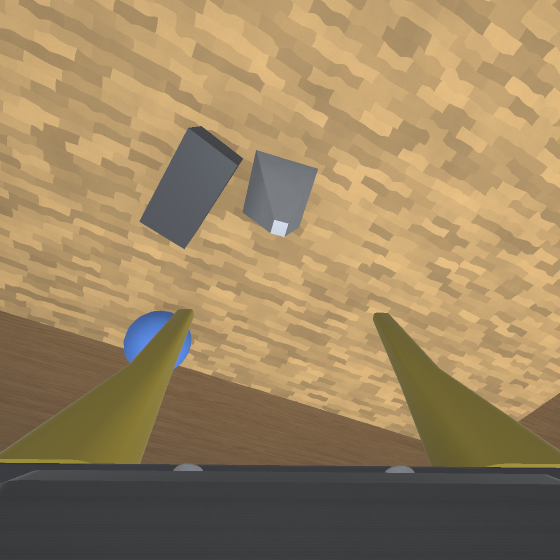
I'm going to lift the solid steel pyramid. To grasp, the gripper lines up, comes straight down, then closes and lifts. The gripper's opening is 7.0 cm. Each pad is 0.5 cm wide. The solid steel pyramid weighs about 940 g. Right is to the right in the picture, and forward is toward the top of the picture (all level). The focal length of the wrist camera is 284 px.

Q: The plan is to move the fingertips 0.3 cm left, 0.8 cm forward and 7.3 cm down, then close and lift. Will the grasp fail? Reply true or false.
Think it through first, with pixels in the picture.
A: Open fingertips: (218, 228) and (335, 231)
Their height above the table: 10.1 cm
Way in: clear.
Between the pads: nothing. They close 0.3 cm short of it.
Answer: true

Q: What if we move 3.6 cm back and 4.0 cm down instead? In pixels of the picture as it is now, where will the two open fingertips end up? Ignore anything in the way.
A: (221, 321) and (342, 323)

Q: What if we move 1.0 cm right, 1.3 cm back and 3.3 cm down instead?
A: (233, 295) and (369, 298)

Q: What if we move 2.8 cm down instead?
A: (208, 277) and (356, 280)

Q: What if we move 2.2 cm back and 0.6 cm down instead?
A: (204, 343) and (361, 346)

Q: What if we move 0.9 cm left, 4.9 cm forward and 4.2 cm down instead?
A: (181, 163) and (343, 168)

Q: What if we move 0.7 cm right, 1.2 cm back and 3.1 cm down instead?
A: (227, 296) and (365, 299)

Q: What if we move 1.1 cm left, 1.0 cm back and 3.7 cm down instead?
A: (194, 286) and (329, 289)

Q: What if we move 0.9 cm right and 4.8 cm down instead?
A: (233, 259) and (363, 262)
